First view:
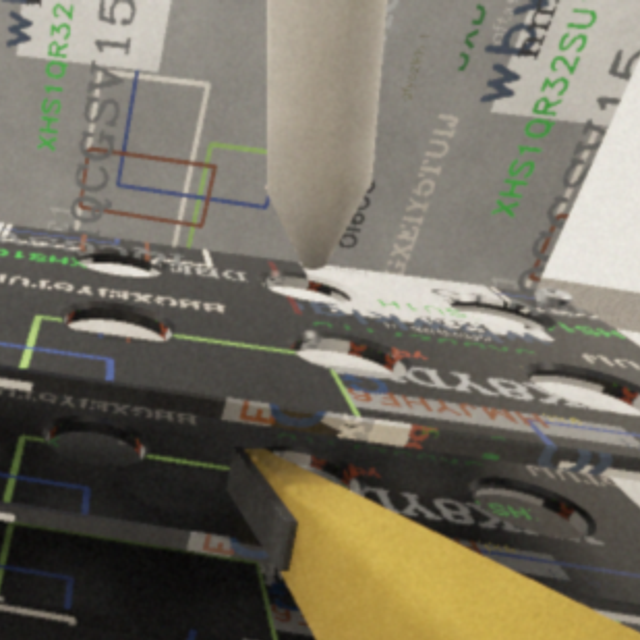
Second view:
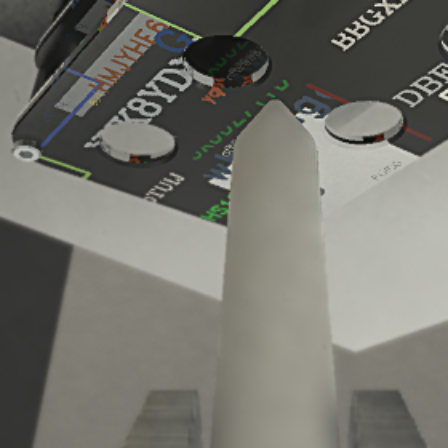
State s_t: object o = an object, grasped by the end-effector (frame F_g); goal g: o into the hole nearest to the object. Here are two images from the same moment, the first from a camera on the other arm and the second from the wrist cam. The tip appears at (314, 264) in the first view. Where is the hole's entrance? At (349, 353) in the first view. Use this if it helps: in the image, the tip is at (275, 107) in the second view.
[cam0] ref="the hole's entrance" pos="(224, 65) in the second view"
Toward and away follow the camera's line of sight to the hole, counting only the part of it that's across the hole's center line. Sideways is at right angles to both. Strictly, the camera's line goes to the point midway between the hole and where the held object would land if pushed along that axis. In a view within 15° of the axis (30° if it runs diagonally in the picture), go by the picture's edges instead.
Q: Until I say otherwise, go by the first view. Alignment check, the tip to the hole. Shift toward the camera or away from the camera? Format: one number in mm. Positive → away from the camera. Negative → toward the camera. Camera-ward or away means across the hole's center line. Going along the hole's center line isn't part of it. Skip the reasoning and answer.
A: -4.6
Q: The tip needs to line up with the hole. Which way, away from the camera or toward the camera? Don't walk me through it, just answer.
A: toward
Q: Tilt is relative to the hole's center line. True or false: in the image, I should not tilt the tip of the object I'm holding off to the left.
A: False
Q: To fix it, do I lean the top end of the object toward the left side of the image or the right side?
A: Right side
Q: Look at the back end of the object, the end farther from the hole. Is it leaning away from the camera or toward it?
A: Toward it
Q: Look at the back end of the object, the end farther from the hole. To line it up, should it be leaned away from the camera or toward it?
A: Away
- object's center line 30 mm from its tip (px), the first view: (323, 50)
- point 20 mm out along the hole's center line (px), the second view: (219, 158)
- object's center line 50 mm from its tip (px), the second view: (275, 358)
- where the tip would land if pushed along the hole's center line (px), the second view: (275, 60)
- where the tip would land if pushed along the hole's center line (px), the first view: (294, 331)
